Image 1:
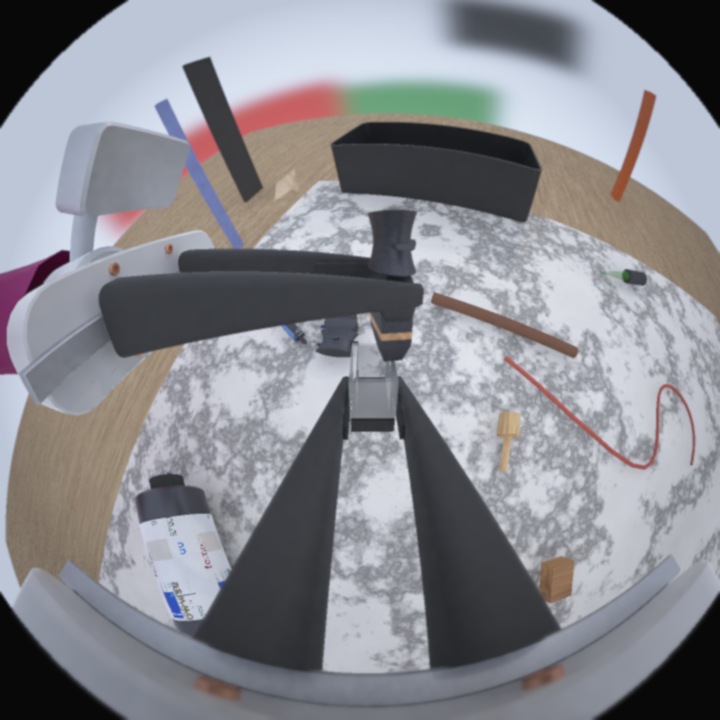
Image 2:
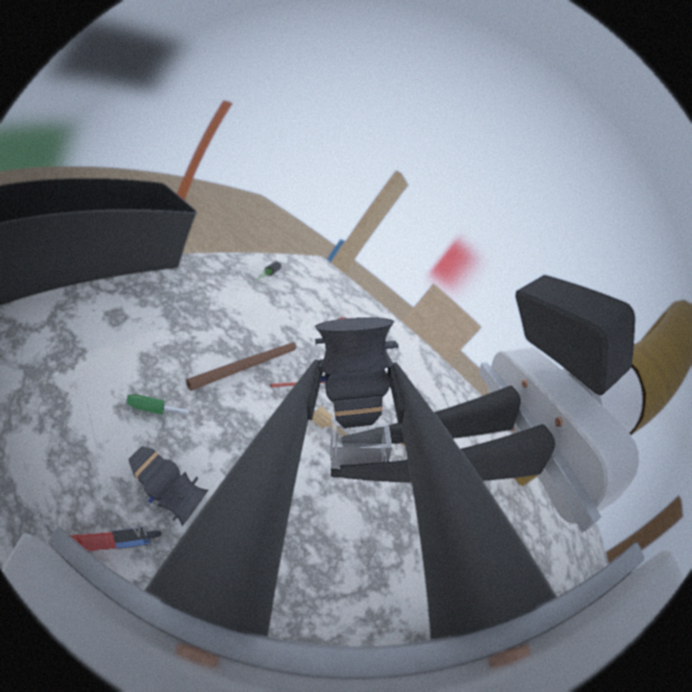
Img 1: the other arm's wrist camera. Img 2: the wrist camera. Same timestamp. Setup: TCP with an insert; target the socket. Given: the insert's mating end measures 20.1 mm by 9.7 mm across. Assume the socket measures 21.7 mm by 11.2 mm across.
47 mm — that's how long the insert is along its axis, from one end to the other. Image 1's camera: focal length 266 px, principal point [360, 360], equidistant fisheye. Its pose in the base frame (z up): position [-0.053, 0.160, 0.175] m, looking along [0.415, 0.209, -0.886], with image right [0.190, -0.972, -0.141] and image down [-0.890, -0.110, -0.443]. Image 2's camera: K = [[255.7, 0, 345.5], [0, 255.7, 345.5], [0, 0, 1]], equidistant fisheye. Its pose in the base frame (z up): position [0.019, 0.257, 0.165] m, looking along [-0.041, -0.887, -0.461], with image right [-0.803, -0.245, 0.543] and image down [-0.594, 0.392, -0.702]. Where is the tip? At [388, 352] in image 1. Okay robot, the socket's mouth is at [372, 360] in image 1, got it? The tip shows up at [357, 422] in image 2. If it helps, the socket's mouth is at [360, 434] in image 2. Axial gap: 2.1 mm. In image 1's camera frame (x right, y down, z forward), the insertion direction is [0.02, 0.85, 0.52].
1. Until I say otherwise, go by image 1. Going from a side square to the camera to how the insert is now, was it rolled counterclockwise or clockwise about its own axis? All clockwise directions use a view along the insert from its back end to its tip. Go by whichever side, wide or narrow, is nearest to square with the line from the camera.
counterclockwise
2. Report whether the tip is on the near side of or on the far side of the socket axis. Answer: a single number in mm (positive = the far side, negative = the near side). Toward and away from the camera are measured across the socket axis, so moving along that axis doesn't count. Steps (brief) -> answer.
Image 1: tip at [388, 352], socket at [372, 360]
Image 2: tip at [357, 422], socket at [360, 434]
Let g be the gap along the axis, d the offset away from image 1's camera, and s the offset to the right in image 1
s ≈ 5.6 mm
In image 1 it looks 2.8 mm out along the axis: 0.85 g + 0.52 d - 0.02 s = 2.8
In image 2 it looks -2.1 mm across the axis (right is positive): -1.0 d - 0.01 s = -2.1
Solving: g = 2.2 mm, d = 2.0 mm
So: +2.0
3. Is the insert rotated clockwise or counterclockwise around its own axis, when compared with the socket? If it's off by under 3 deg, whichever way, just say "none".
counterclockwise
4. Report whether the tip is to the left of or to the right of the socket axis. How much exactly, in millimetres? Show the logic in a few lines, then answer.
Tip at [388, 352], socket at [372, 360]
Gap along the axis ≈ 2.1 mm
Pushed straight in, it lands at [388, 357]
Its miss has a component of 15.7 px right
Scale that way ≈ 2.82 px/mm
Offset = 15.7 / 2.82 = 5.6 mm
So: right, 5.6 mm
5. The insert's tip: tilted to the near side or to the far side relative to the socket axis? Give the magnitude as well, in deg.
near side, 4 deg
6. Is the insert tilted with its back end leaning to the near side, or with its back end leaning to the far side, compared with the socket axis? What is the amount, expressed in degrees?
far side, 4 deg
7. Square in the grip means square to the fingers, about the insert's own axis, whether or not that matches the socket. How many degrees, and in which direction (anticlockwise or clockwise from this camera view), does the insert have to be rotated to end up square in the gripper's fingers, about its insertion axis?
8°, clockwise
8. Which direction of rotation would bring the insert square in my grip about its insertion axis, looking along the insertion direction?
Clockwise
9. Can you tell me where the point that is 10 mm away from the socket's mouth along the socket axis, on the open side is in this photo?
[373, 334]
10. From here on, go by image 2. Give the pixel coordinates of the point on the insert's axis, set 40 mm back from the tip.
[355, 341]
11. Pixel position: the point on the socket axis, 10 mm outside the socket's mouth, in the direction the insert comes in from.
[362, 417]
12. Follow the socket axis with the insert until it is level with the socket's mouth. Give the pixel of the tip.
[357, 426]
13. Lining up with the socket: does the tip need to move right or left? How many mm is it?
right, 2.1 mm
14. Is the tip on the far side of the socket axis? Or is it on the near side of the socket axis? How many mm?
far side, 5.6 mm
